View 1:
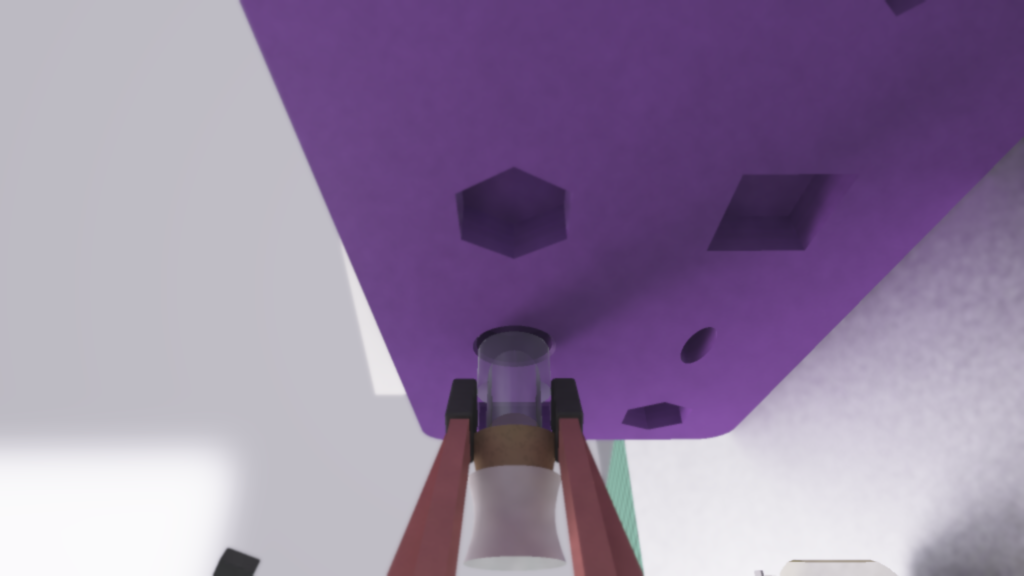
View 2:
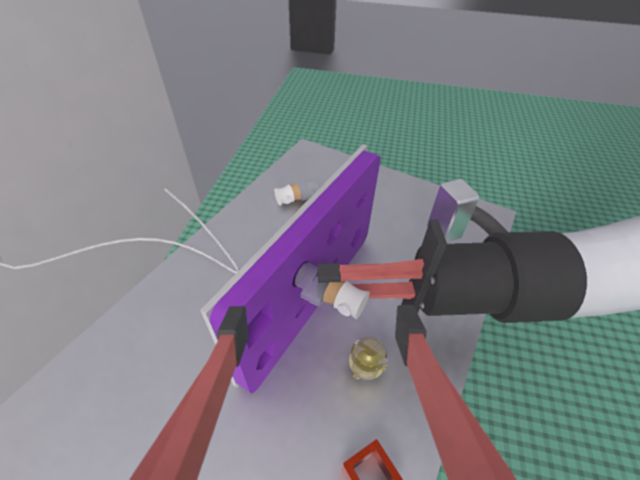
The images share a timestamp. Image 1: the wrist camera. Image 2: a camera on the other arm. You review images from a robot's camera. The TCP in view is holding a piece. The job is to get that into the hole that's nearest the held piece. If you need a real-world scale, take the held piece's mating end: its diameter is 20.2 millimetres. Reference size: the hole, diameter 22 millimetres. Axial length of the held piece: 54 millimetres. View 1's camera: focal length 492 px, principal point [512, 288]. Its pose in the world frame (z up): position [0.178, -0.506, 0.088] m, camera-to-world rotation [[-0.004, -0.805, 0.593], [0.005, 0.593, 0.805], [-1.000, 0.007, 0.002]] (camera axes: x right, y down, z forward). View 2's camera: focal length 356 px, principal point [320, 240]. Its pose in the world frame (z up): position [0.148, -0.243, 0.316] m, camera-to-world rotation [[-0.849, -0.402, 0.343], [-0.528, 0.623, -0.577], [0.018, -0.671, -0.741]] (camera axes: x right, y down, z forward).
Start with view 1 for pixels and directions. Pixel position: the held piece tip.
[513, 348]
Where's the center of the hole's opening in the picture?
[514, 347]
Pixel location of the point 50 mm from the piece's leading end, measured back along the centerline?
[514, 543]
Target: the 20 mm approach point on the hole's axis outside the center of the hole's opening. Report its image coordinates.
[514, 413]
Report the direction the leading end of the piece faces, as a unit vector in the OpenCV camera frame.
[0.00, -0.81, 0.59]
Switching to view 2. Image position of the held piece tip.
[302, 273]
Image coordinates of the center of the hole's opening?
[300, 274]
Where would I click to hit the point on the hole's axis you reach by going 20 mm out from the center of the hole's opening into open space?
[322, 285]
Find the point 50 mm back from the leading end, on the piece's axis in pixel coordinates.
[357, 302]
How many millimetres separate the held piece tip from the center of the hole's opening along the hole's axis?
1 mm
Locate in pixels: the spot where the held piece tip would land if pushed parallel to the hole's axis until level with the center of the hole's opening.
[301, 273]
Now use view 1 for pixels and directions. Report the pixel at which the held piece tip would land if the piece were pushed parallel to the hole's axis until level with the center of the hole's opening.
[513, 346]
